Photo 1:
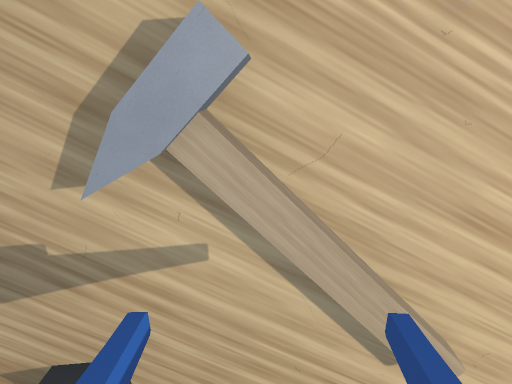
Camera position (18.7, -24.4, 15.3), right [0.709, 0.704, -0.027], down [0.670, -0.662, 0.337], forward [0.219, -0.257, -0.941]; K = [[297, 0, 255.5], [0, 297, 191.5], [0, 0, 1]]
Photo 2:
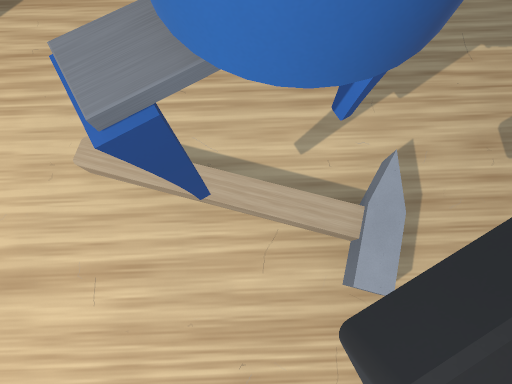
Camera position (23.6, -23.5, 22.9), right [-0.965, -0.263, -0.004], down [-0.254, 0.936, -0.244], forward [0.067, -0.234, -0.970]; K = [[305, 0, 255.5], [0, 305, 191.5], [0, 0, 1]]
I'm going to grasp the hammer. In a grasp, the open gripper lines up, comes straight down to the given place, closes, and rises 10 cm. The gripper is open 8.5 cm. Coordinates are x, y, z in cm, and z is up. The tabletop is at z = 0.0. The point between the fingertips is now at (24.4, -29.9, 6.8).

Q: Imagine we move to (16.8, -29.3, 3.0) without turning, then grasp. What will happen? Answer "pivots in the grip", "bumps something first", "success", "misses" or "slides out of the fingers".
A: misses

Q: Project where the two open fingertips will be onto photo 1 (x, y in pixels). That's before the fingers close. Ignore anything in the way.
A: (51, 143) and (251, 140)
